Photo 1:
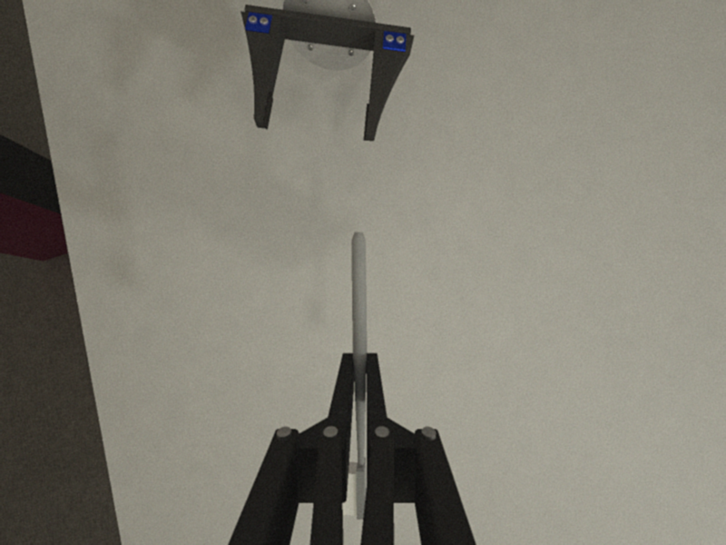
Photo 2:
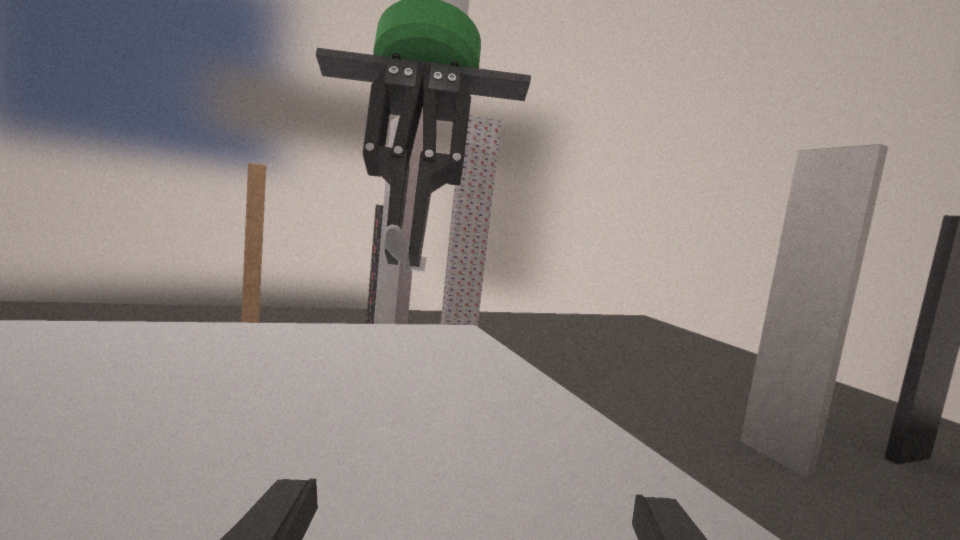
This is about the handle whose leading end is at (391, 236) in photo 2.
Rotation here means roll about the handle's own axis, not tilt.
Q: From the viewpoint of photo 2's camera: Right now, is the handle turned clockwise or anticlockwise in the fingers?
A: clockwise
